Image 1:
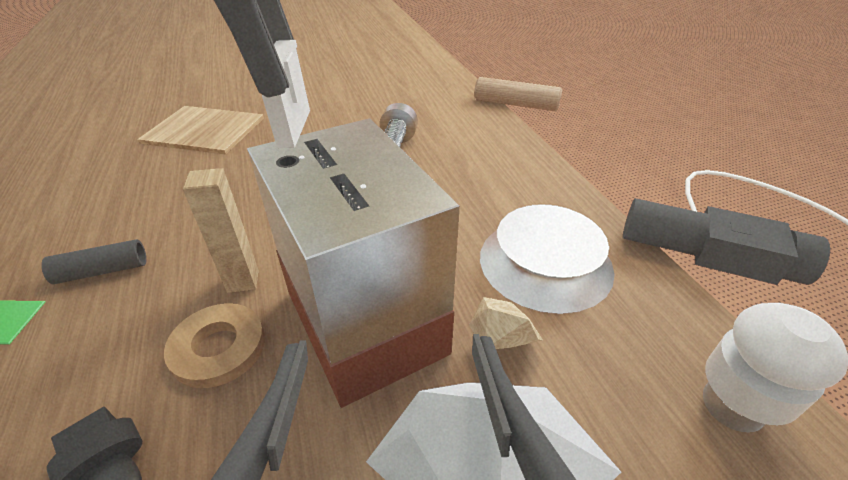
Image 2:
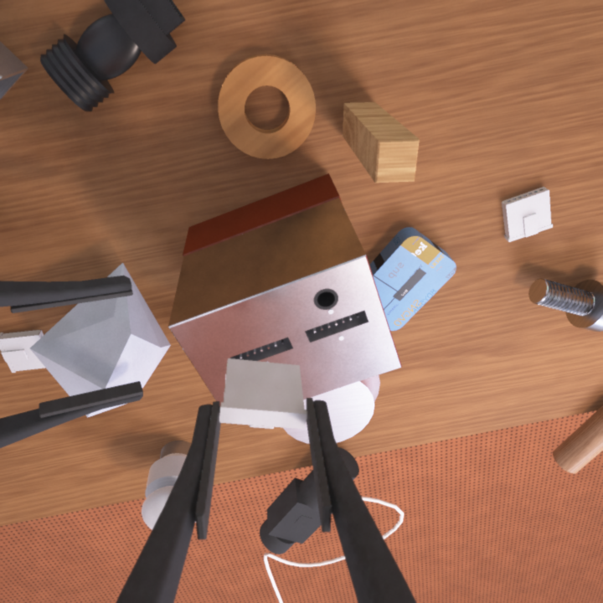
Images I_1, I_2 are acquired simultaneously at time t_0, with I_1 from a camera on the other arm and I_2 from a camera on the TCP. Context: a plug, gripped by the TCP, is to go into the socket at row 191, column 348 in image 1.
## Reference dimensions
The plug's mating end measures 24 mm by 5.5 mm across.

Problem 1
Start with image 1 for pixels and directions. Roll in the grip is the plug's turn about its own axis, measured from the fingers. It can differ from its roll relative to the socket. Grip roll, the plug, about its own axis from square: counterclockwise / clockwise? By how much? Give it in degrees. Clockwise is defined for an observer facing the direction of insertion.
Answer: clockwise, 9°
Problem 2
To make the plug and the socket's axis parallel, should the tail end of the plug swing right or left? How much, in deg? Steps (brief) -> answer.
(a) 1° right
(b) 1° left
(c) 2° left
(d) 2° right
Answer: Leading end at (294, 129)
10 mm back along its center line: (287, 100)
If it were straight, that would be at (288, 100)
The difference has a component of 1.3 px left
At about 3.27 px/mm, that's 1.3 / 3.27 = 0.4 mm
Its tail end leans asin(0.4 / 10) = 2° that way, so its leading end points right
=> d
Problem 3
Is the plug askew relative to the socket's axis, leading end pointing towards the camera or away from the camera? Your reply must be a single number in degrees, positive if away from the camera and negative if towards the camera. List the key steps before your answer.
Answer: Leading end at (294, 129)
10 mm back along its center line: (287, 100)
If it were straight, that would be at (288, 100)
The difference has a component of 0.3 px towards the camera
At about 1.33 px/mm, that's 0.3 / 1.33 = 0.2 mm
Its tail end leans asin(0.2 / 10) = 1° that way, so its leading end points away from the camera
=> 1
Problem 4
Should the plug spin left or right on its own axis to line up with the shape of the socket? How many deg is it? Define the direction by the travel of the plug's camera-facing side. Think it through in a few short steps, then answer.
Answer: Across its leading end, its midline runs from (286, 129) to (302, 128)
Matched to the socket, that would run from (286, 131) to (302, 126)
So it's rolled about 30° left
=> right, 30°
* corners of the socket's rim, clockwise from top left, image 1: (329, 177), (344, 173), (370, 206), (353, 211)
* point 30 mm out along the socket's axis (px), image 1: (338, 116)
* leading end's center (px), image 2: (262, 367)
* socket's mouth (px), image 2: (261, 352)
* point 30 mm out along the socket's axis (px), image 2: (264, 407)
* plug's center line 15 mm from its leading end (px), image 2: (263, 398)
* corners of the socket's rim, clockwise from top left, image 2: (229, 357), (288, 337), (293, 348), (236, 368)
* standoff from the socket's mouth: 26.7 mm
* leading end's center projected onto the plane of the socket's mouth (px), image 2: (260, 322)
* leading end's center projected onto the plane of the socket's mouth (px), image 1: (308, 194)
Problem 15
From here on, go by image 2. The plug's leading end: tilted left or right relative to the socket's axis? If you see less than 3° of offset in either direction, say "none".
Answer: none
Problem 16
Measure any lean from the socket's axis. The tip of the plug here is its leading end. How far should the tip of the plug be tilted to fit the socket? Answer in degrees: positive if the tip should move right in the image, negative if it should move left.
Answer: -2°
